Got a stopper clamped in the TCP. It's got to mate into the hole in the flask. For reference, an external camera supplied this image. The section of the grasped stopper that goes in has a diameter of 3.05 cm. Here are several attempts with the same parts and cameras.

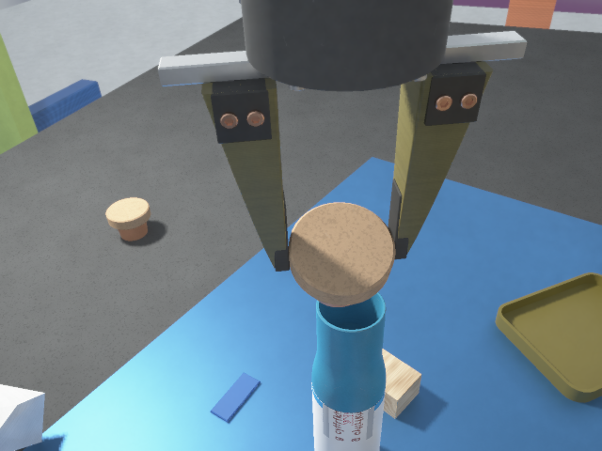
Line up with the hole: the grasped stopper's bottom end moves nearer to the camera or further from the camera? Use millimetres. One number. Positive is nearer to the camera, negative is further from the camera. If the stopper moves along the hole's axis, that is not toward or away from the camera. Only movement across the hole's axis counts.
-6.3
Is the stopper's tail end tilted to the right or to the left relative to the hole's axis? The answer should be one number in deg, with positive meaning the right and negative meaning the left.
+4
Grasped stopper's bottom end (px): [336, 278]
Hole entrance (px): [350, 305]
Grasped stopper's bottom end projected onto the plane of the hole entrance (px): [336, 314]

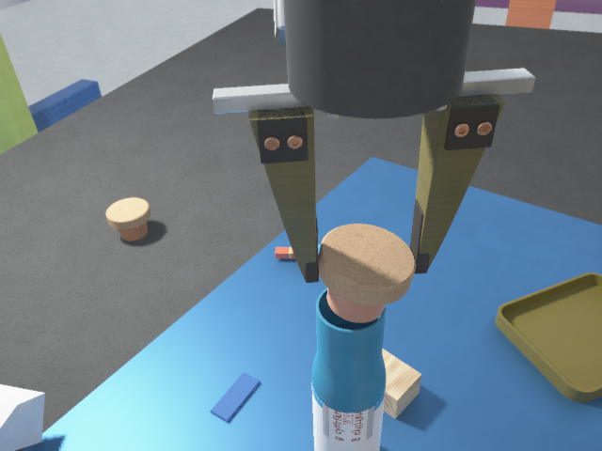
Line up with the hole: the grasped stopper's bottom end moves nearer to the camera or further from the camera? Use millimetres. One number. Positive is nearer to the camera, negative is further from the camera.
-1.2
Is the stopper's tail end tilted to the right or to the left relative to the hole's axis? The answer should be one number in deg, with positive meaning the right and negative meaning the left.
+9
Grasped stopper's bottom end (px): [355, 300]
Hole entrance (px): [350, 305]
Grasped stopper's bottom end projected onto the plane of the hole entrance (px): [355, 307]

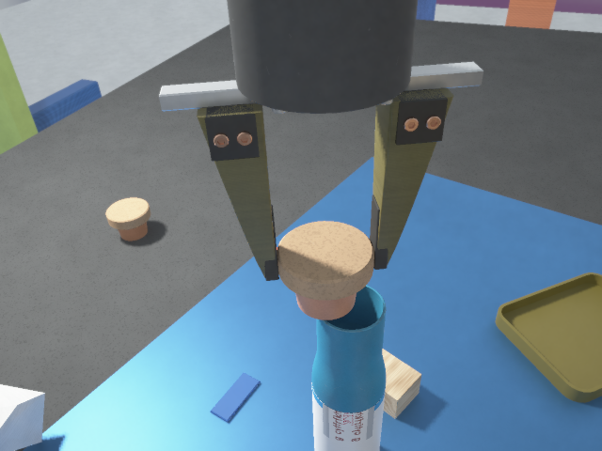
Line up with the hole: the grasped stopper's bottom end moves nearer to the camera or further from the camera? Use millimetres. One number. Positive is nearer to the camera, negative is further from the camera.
-2.7
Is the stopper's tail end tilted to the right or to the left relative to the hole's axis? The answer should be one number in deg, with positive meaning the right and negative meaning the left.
0
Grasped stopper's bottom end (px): [325, 298]
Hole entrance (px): [350, 305]
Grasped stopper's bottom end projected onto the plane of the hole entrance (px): [326, 308]
